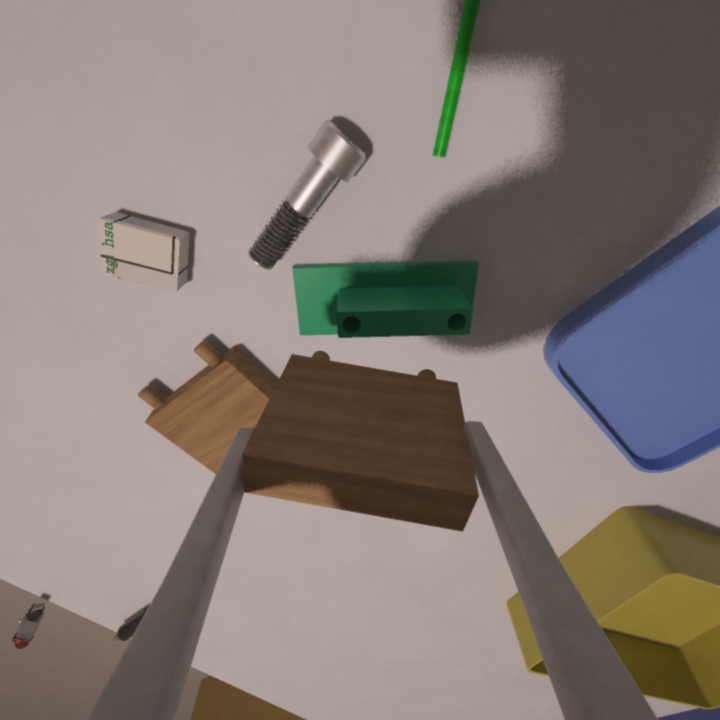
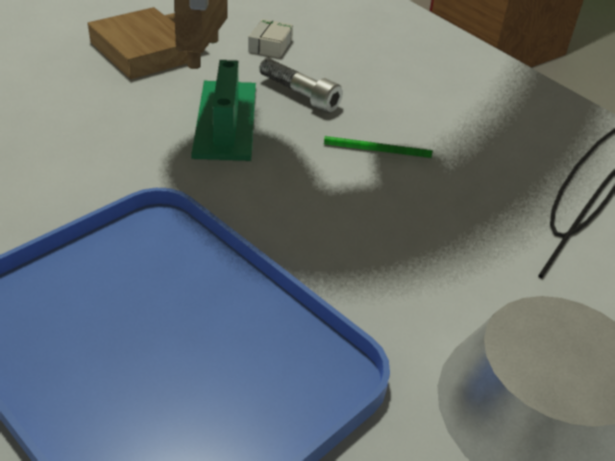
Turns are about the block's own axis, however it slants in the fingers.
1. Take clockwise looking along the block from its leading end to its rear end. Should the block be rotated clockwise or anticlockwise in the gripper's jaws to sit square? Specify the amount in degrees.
Clockwise, 9°
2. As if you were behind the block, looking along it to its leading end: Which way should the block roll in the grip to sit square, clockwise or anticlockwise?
Anticlockwise
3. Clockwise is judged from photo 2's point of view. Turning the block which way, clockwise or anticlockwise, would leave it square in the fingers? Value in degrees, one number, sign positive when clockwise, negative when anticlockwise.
-9
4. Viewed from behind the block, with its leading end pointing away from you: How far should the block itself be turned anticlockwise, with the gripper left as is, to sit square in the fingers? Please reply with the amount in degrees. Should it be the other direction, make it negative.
+9
